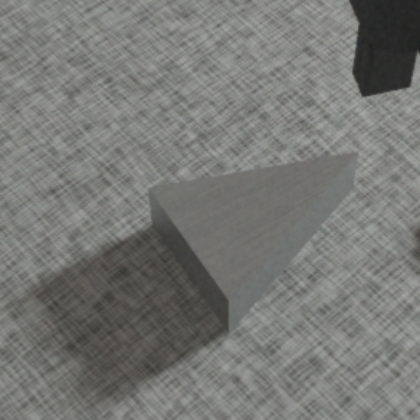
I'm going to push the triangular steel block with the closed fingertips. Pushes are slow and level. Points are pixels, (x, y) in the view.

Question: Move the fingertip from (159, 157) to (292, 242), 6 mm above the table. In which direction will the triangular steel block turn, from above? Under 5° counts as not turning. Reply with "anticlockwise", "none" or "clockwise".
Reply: clockwise

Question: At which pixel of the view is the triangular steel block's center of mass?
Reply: (246, 229)

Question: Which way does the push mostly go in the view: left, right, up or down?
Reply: right
